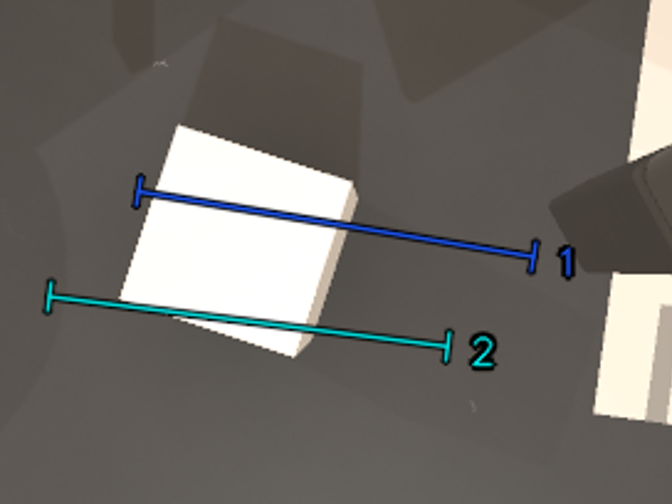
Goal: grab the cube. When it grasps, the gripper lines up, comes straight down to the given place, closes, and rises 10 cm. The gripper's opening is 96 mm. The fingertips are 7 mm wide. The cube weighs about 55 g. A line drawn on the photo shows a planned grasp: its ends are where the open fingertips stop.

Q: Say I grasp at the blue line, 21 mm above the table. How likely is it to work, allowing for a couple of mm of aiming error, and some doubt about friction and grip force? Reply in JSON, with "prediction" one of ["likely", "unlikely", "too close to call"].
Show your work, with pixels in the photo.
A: Open fingertips: (138, 191) and (533, 256)
Way in: clear.
The fingers overlap it by 19 mm from their tips.
Width at the pads: 41 mm
Once gripped, the pads press on it about 10° from head-on.
Weight: about 55 g
Center of mass: (251, 243), 8 mm horizontally from the middle of where it's gripped
The pads can hold that.
Answer: {"prediction": "likely"}
